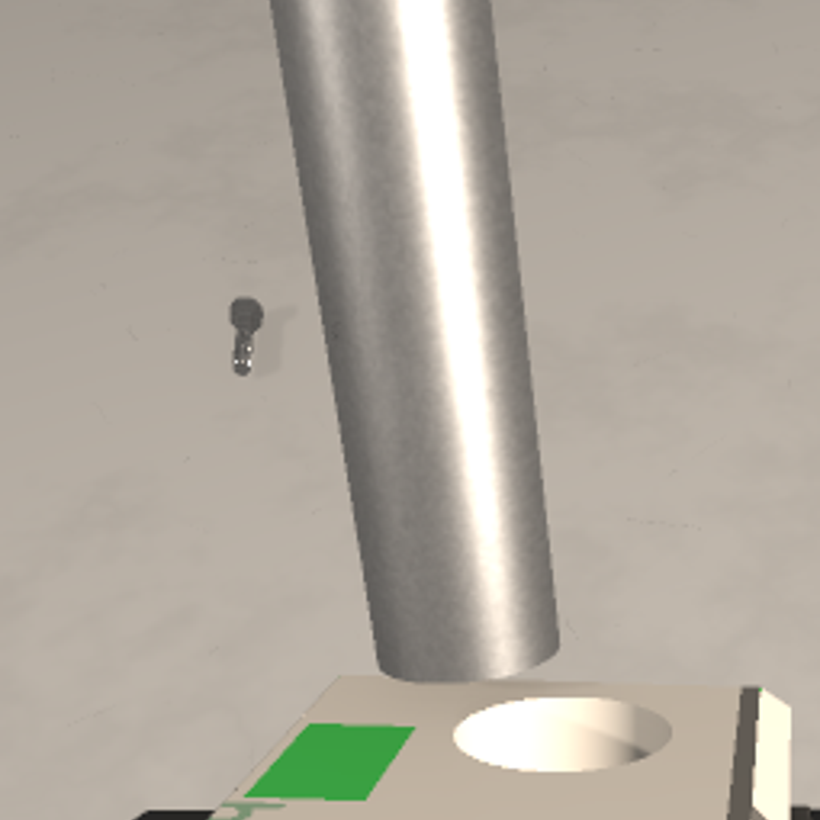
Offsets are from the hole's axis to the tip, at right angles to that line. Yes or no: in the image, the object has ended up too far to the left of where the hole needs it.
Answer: Yes
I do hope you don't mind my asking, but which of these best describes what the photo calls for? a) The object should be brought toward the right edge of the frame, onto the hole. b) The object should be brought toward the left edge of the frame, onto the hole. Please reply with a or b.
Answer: a
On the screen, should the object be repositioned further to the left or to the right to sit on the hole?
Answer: It should be repositioned further to the right.
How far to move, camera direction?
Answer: 12 mm toward the camera.
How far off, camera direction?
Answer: 12 mm too far from the camera.
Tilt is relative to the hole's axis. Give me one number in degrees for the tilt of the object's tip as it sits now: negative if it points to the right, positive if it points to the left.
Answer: -4.6°
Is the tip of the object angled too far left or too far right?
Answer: Too far right
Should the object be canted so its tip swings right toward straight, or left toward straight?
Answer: Left
